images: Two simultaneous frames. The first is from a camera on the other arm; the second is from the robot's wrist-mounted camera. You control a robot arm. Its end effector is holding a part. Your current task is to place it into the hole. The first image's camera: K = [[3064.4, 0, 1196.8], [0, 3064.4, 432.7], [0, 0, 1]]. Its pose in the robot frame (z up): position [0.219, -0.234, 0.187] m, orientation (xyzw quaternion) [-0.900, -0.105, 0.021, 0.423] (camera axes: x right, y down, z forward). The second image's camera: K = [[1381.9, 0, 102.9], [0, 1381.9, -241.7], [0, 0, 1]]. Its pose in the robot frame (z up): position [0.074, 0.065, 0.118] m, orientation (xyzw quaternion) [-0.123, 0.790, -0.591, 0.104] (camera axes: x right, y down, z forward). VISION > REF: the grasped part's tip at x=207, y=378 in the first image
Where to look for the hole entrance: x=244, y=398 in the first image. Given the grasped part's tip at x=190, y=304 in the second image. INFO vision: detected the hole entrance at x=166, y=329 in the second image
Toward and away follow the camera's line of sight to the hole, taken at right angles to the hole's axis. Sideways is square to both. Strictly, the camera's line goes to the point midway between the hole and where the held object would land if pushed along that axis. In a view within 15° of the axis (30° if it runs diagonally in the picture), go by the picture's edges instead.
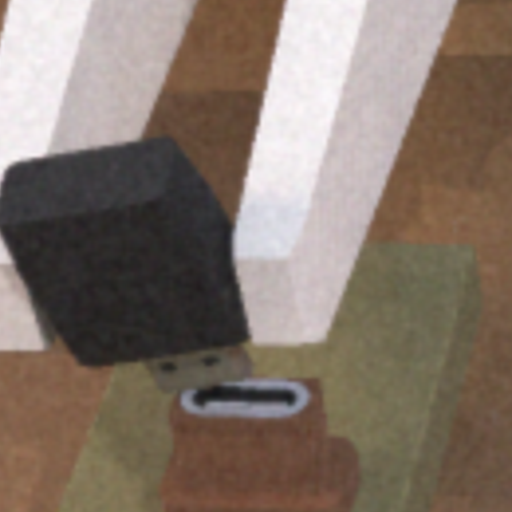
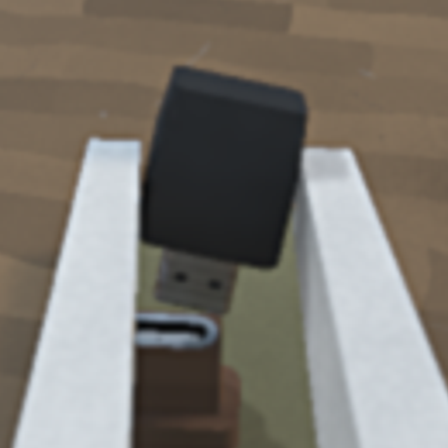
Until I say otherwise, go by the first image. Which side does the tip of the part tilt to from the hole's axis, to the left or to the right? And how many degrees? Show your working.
Tip at x=207, y=378
20 mm back along its center line: x=106, y=216
If it were straight, that would be at x=168, y=182
The difference has a component of 67.6 px to the left
At about 13.34 px/mm, that's 67.6 / 13.34 = 5.1 mm
Its rear end leans asin(5.1 / 20) = 15° that way, so its tip points to the right
Answer: right, 15 deg
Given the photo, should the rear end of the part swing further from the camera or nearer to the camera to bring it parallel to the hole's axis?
further
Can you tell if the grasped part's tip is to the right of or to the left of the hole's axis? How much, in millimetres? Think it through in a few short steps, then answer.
Tip at x=207, y=378, hole at x=244, y=398
Gap along the axis ≈ 2.7 mm
Pushed straight in, it lands at x=212, y=403
Its miss has a component of 32.3 px to the left
Scale that way ≈ 12.43 px/mm
Offset = 32.3 / 12.43 = 2.6 mm
Answer: left, 2.6 mm
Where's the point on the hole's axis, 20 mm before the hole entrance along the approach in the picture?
x=207, y=205
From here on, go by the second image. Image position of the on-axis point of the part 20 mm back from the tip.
x=231, y=125
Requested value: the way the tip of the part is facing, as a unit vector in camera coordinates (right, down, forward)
[-0.20, 0.97, 0.11]
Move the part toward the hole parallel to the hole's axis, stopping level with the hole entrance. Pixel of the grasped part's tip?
x=190, y=326
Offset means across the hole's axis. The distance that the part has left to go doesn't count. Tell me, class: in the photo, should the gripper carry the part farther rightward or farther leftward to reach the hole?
It should carry it farther leftward.
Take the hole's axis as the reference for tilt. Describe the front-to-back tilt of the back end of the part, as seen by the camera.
Leaning away from the camera
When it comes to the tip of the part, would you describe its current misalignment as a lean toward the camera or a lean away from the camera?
Toward
